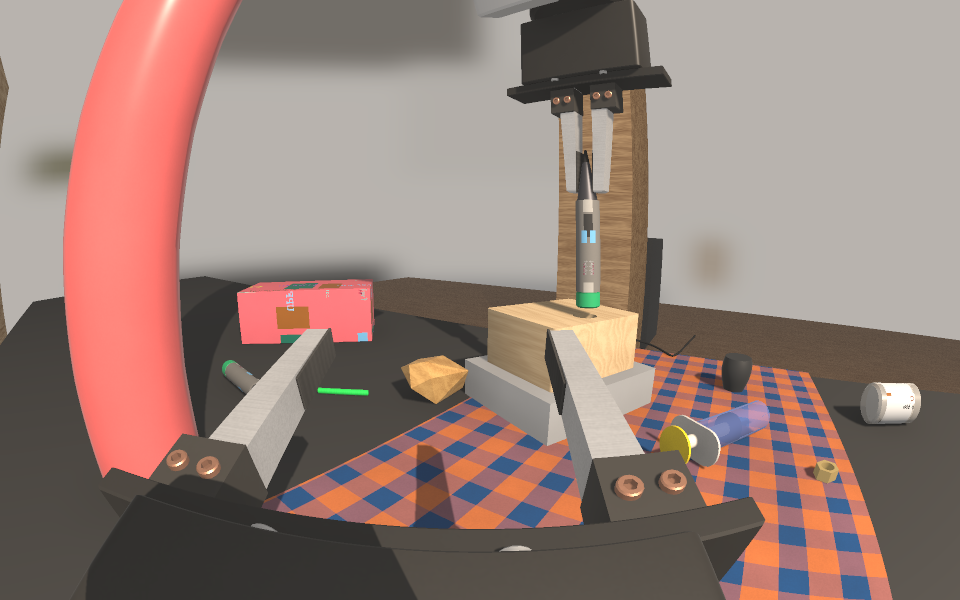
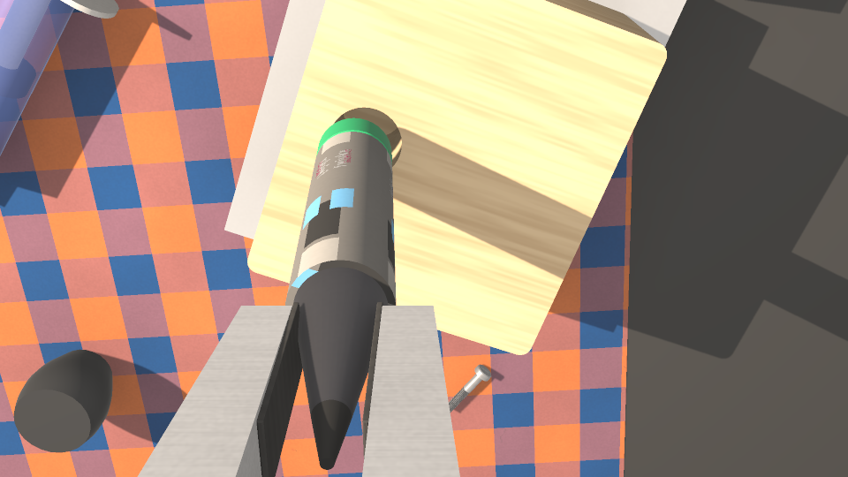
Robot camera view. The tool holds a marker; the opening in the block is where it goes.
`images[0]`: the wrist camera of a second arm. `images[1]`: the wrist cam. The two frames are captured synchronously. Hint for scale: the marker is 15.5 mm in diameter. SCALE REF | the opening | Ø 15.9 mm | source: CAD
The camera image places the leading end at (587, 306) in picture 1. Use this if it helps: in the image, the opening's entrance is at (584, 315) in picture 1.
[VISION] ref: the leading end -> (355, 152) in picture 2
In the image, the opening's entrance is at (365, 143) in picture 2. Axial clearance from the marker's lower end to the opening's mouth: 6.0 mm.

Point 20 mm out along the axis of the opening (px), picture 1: (586, 284)
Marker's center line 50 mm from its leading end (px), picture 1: (587, 228)
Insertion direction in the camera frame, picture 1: [-0.01, 0.98, 0.17]
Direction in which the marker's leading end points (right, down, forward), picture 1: [0.02, 0.99, 0.13]
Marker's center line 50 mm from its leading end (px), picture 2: (345, 255)
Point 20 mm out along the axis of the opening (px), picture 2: (357, 173)
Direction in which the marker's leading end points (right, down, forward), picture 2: [-0.05, -0.42, 0.91]
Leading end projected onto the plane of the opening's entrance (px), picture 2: (357, 143)
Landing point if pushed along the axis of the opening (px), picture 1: (587, 315)
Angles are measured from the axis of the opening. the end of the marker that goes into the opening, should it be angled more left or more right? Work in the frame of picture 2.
right
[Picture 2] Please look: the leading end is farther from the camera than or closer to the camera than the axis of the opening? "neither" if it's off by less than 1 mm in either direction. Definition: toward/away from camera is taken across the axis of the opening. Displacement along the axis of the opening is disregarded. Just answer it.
neither
